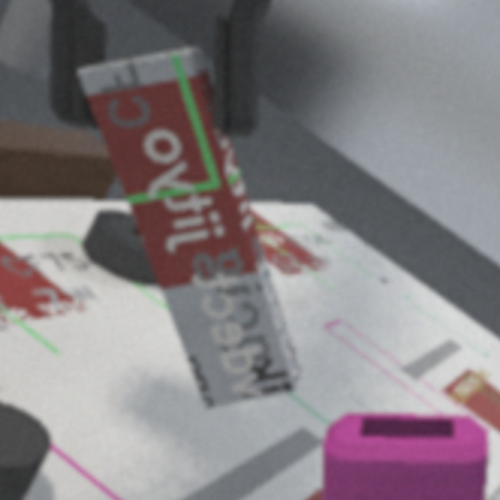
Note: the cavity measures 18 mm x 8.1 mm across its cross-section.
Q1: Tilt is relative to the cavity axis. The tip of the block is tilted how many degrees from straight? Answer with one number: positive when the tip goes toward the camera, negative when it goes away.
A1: -3°
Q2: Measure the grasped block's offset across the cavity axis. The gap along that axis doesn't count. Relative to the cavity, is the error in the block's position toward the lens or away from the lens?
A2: Away from the lens
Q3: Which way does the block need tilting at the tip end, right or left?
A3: Left
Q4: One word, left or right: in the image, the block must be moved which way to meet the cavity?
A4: right
